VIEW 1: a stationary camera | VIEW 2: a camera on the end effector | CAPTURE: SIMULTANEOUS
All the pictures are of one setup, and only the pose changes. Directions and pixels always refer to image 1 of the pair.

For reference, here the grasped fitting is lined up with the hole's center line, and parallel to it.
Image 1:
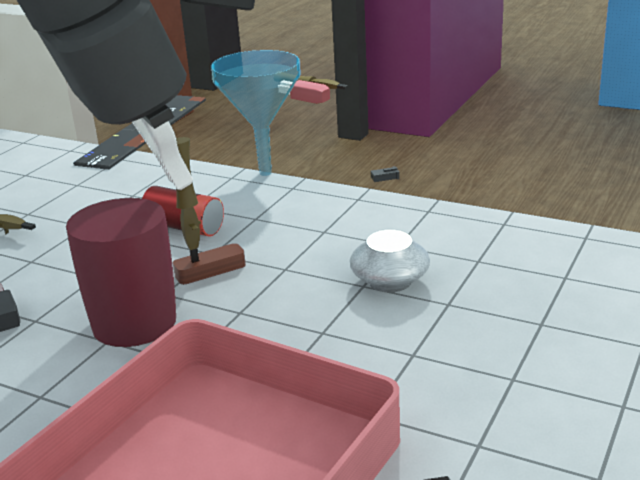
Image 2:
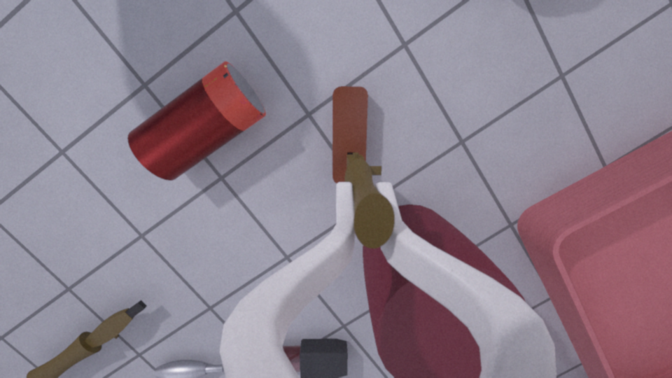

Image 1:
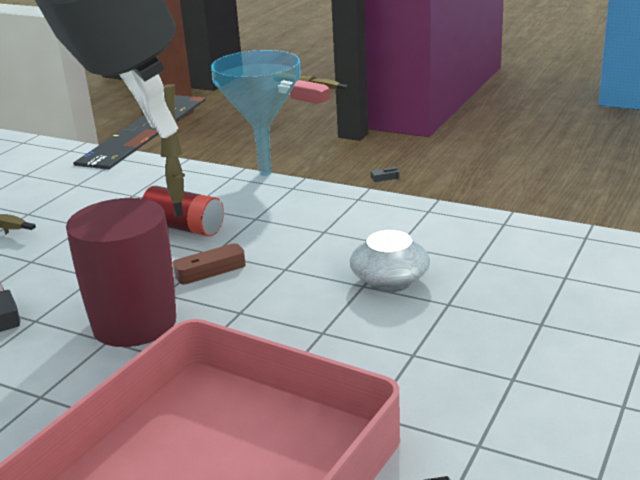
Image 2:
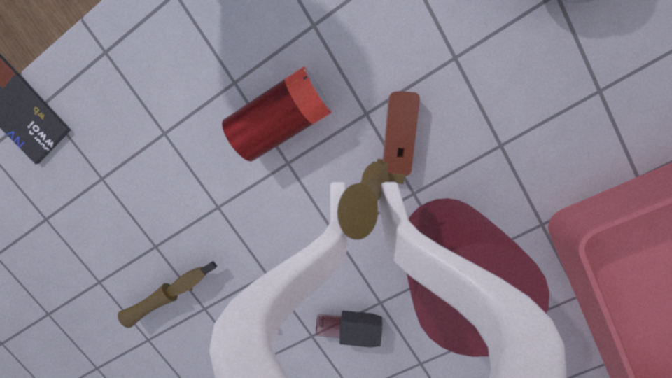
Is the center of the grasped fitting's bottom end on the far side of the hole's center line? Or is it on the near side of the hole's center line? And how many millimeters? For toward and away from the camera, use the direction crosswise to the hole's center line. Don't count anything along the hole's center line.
far side, 8.8 mm
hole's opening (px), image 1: (195, 260)
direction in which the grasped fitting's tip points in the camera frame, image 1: [0.06, 0.94, 0.34]
